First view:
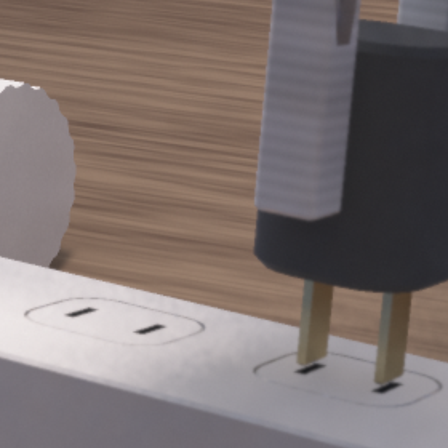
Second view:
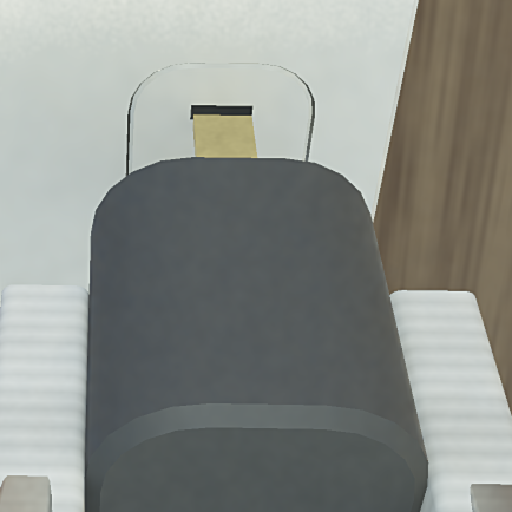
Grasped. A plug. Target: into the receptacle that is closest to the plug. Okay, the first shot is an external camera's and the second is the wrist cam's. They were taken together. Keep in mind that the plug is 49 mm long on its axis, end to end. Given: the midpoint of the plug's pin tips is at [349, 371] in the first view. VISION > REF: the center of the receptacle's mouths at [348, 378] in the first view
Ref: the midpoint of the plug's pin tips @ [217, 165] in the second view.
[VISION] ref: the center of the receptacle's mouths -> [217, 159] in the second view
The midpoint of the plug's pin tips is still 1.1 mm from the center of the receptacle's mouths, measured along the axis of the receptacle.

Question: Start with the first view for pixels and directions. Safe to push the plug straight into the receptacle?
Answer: Yes. It's lined up and straight, so push it straight in.
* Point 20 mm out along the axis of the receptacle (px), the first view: [362, 243]
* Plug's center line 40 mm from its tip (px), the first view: [377, 97]
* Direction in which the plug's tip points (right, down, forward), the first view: [-0.11, 0.98, 0.18]
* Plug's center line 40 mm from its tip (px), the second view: [244, 440]
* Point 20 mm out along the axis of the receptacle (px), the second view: [228, 279]
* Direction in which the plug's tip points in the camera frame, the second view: [0.02, -0.67, 0.74]
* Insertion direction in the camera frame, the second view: [0.02, -0.67, 0.74]
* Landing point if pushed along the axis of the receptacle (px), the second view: [217, 159]
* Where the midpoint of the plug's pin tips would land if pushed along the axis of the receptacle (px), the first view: [348, 378]
